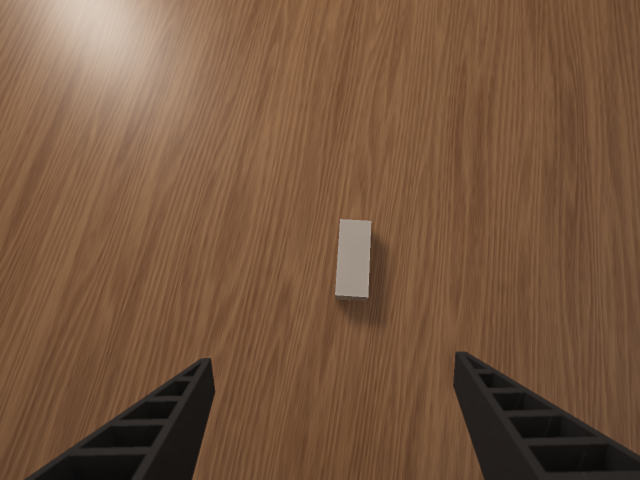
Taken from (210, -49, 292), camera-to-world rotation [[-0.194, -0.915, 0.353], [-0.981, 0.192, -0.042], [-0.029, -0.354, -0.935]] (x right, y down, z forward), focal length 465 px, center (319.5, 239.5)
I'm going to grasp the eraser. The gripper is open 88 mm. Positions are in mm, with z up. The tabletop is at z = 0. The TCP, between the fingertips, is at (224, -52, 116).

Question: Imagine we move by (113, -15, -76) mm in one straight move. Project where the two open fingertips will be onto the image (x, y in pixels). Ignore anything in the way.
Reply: (247, 191) and (393, 186)

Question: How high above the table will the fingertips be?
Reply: 40 mm

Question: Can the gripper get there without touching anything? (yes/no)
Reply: yes

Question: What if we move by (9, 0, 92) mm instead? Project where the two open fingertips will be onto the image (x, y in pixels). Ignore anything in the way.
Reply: (89, 284) and (558, 271)

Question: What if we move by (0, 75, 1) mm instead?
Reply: (5, 417) and (250, 411)

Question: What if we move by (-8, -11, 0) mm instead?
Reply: (245, 390) and (489, 384)

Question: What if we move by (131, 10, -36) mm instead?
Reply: (183, 136) and (347, 130)

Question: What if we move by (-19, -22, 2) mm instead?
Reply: (280, 418) and (533, 412)

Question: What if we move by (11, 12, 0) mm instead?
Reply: (178, 350) and (414, 344)

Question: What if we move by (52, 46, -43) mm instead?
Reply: (128, 293) and (308, 288)
